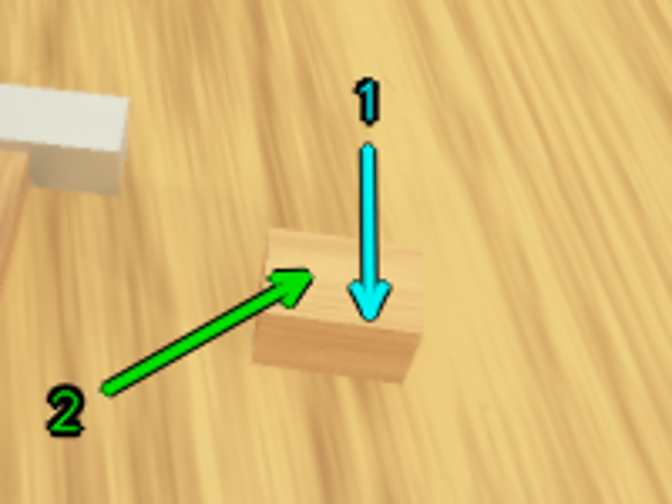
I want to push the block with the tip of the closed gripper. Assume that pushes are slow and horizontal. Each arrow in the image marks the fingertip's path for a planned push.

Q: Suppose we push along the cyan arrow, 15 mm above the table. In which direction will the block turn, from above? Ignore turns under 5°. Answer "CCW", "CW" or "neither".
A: CW

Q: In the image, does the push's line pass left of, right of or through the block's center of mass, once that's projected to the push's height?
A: Right of it

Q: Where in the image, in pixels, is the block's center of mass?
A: (336, 306)

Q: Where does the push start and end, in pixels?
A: From (367, 149) to (369, 313)
